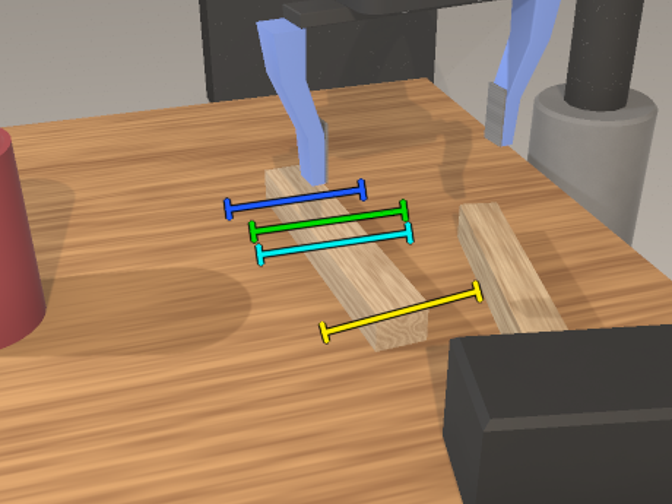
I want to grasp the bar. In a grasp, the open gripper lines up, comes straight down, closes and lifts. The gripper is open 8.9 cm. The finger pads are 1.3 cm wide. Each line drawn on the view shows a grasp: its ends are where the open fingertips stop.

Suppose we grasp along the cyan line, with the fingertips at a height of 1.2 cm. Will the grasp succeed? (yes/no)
yes
